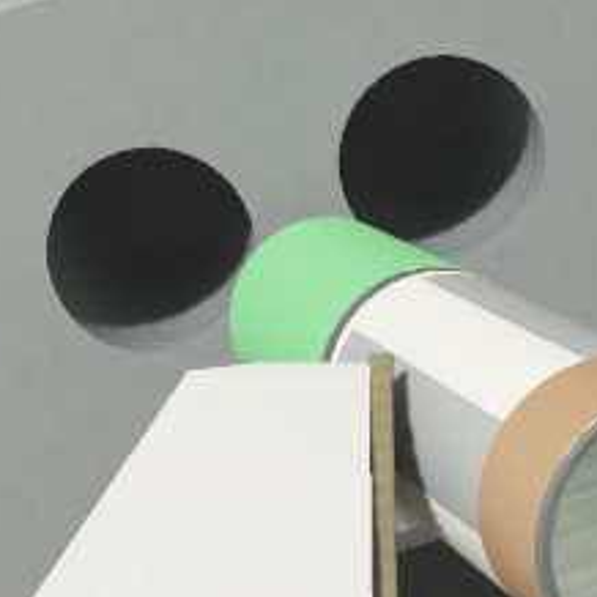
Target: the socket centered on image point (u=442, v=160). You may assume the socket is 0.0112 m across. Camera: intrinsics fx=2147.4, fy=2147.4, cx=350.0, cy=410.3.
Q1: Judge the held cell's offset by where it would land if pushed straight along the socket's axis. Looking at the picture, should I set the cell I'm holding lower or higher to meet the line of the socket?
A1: higher
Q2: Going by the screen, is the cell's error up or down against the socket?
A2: The error is down on the screen.
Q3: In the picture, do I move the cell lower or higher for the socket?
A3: Move it higher in the picture.
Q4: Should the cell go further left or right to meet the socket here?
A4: right
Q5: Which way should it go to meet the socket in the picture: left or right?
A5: Right
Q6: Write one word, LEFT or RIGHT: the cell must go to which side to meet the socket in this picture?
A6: RIGHT
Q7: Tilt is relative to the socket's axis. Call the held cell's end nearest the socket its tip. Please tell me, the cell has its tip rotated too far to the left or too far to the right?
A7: Too far to the left.
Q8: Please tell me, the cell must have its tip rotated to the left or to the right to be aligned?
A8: To the right.
